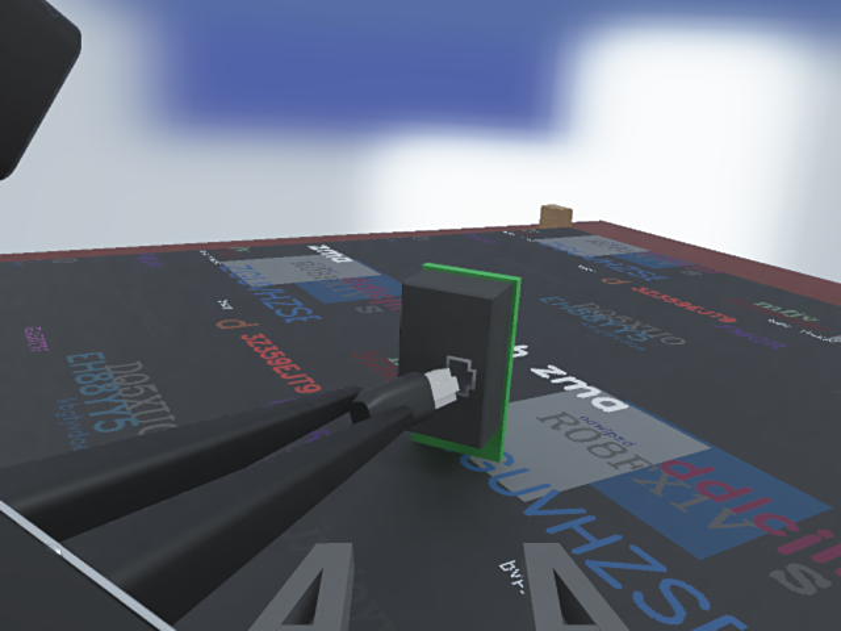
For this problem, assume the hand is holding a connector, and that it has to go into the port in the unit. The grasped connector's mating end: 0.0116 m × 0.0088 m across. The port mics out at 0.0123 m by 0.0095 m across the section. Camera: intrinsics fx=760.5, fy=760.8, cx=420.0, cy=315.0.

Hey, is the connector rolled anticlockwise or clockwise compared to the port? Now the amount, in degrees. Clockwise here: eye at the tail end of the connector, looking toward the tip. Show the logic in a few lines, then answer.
Across its tip, its midline runs from [442, 368] to [449, 400]
Matched to the port, that would run from [447, 369] to [444, 399]
So it's rolled about 22° anticlockwise
Final answer: Anticlockwise, 22°
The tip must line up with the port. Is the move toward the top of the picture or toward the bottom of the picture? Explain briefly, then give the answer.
Tip at [446, 384], port at [457, 376]
Gap along the axis ≈ 7.3 mm
Pushed straight in, it lands at [453, 377]
Its miss has a component of 2.3 px toward the bottom of the picture
Scale that way ≈ 2.55 px/mm
Offset = 2.3 / 2.55 = 0.9 mm
Final answer: Up
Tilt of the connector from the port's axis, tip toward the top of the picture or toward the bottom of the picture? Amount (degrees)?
Down, 2°
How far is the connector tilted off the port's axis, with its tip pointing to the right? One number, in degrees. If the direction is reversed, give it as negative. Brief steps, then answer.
Tip at [446, 384]
30 mm back along its center line: [391, 406]
If it were straight, that would be at [412, 415]
The difference has a component of 22.3 px to the left
At about 2.81 px/mm, that's 22.3 / 2.81 = 7.9 mm
Its tail end leans asin(7.9 / 30) = 15° that way, so its tip points to the right
Final answer: +15
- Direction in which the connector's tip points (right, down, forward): [0.63, -0.18, 0.76]
